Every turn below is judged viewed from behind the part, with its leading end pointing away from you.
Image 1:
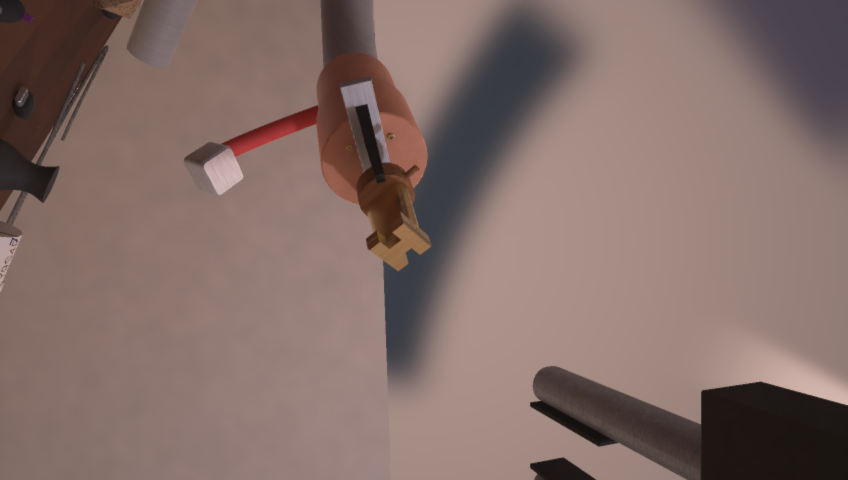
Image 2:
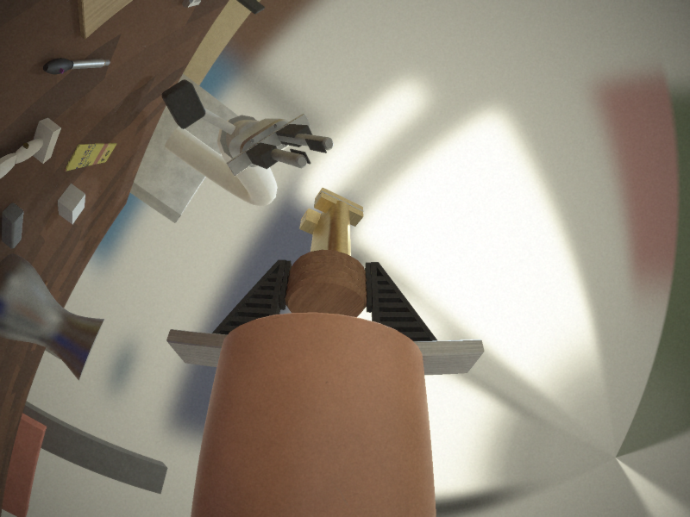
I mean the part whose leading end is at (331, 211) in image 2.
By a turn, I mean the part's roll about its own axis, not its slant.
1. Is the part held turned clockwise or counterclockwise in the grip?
Clockwise
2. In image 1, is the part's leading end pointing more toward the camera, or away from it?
Toward
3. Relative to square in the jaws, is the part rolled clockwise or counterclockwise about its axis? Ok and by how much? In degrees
Clockwise, 29.9 degrees
